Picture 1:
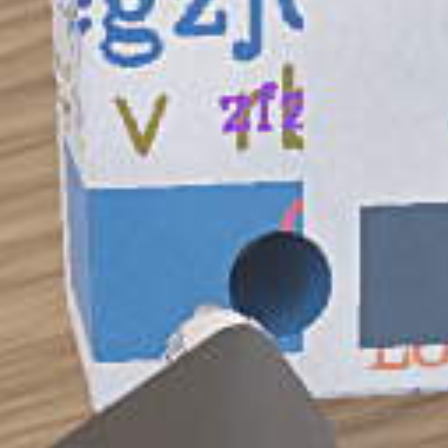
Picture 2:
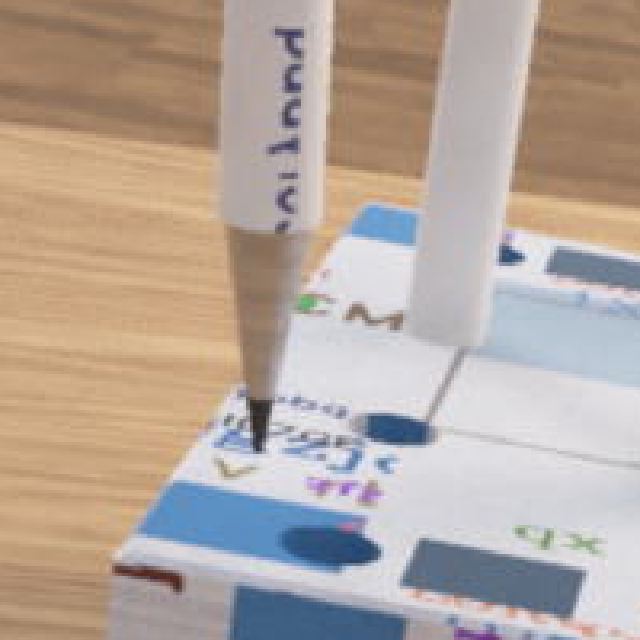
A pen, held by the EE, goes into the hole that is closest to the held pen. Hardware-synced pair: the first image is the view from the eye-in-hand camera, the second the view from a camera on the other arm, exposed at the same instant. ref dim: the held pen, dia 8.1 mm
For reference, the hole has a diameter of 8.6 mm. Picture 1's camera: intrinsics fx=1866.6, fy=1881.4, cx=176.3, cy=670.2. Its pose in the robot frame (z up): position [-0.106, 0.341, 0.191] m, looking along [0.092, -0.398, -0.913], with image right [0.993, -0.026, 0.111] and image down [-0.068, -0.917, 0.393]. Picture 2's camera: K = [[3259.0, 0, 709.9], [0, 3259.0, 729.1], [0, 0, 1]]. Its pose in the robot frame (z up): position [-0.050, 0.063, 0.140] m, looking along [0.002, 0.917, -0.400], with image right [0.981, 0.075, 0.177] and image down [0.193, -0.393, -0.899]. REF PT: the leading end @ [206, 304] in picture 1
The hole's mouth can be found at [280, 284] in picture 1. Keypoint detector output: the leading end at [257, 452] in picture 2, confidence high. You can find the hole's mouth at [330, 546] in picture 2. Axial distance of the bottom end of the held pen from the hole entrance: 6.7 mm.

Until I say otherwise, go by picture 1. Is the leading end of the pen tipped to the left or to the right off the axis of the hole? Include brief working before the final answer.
Leading end at [206, 304]
10 mm back along its center line: [213, 336]
If it were straight, that would be at [223, 334]
The difference has a component of 10.4 px to the left
At about 13.72 px/mm, that's 10.4 / 13.72 = 0.8 mm
Its tail end leans asin(0.8 / 10) = 5° that way, so its leading end points to the right
Answer: right
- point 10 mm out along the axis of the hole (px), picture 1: [301, 311]
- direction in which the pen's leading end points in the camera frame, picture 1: [-0.04, -0.41, 0.91]
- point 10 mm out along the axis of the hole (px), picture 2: [346, 430]
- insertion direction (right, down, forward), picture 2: [-0.18, 0.90, 0.40]
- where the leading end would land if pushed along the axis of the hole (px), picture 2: [247, 529]
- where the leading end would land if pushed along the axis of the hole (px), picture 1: [196, 286]
